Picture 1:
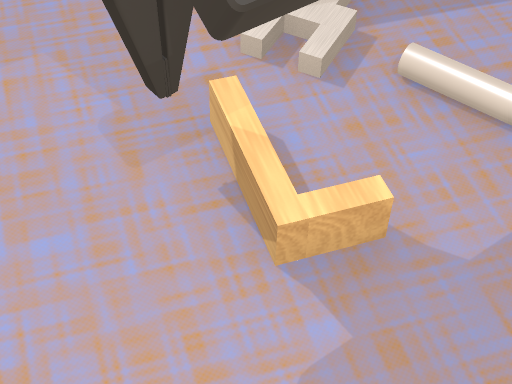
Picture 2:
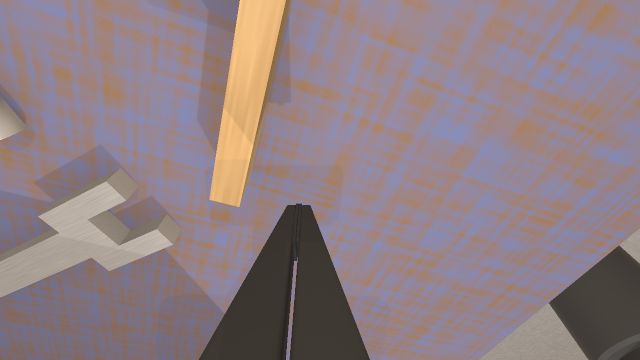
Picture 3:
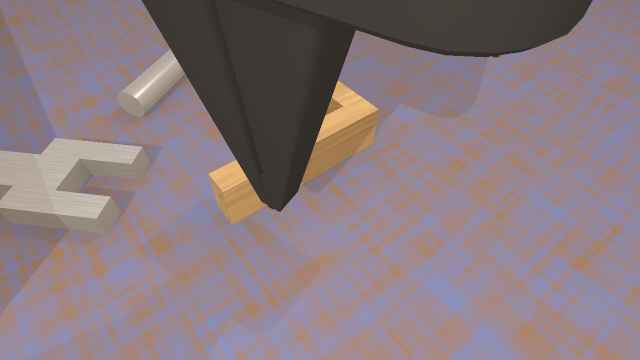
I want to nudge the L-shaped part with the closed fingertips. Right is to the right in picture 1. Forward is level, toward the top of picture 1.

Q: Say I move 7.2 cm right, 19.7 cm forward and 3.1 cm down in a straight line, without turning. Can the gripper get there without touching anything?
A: Yes.
